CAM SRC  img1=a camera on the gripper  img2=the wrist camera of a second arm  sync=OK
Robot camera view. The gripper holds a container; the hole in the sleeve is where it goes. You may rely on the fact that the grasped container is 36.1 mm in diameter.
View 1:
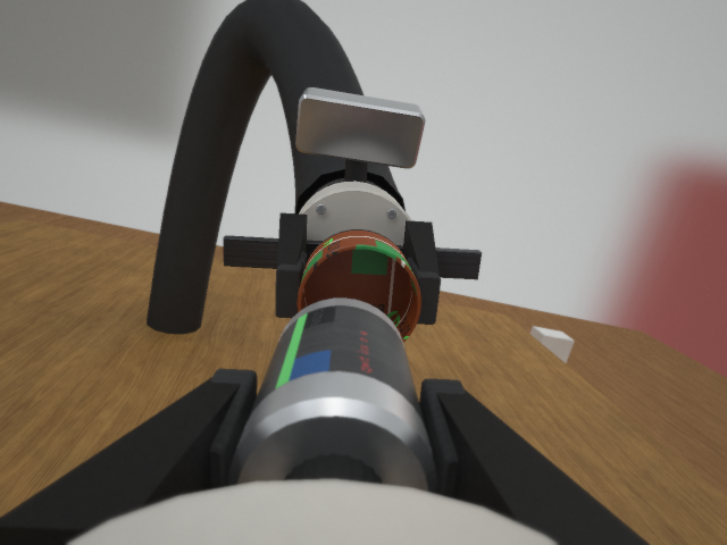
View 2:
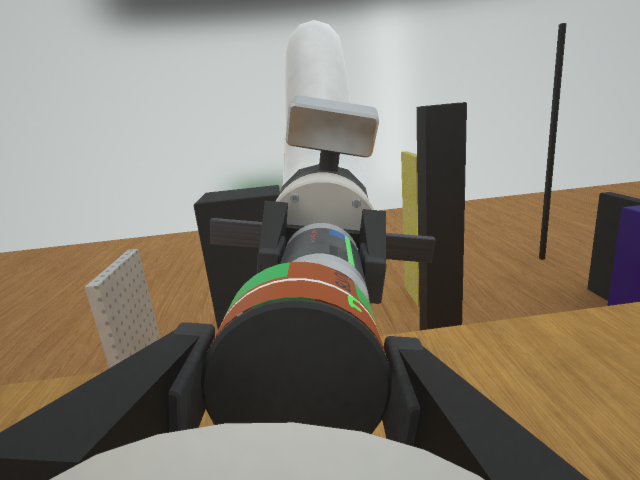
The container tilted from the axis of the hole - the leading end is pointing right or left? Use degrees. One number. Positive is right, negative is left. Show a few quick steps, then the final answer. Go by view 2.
Leading end at (319, 309)
50 mm back along its center line: (321, 260)
If it were straight, that would be at (318, 263)
The difference has a component of 2.9 px right
At about 2.09 px/mm, that's 2.9 / 2.09 = 1.4 mm
Its tail end leans asin(1.4 / 50) = 2° that way, so its leading end points left
Answer: -2
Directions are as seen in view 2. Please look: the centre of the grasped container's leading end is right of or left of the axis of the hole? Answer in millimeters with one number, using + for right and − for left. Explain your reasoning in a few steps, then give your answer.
Leading end at (319, 309), hole at (300, 331)
Gap along the axis ≈ 26.4 mm
Pushed straight in, it lands at (320, 349)
Its miss has a component of 19.8 px right
Scale that way ≈ 3.47 px/mm
Offset = 19.8 / 3.47 = 5.7 mm
Answer: 5.7
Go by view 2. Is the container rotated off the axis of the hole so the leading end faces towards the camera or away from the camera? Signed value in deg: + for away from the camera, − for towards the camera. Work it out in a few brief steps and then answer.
Leading end at (319, 309)
50 mm back along its center line: (321, 260)
If it were straight, that would be at (318, 263)
The difference has a component of 2.5 px towards the camera
At about 1.99 px/mm, that's 2.5 / 1.99 = 1.3 mm
Its tail end leans asin(1.3 / 50) = 1° that way, so its leading end points away from the camera
Answer: 1
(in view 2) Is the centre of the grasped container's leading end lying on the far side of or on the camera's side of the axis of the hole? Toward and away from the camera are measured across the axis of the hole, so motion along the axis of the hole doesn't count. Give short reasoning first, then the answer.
View 2: leading end at (319, 309), hole at (300, 331)
View 1: leading end at (341, 355), hole at (359, 305)
Let g be the gap along the axis, d the offset away from view 2's camera, and s the offset to the right in view 2
s ≈ 5.7 mm
In view 2 it looks 8.1 mm out along the axis: 0.48 g - 0.88 d + 0.05 s = 8.1
In view 1 it looks 13.6 mm out along the axis: 0.37 g + 0.91 d - 0.2 s = 13.6
Solving: g = 26.3 mm, d = 5.5 mm
Answer: far side
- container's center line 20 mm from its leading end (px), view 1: (339, 392)
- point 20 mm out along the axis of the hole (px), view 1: (362, 330)
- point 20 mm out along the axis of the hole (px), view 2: (302, 301)
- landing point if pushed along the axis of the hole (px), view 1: (341, 319)
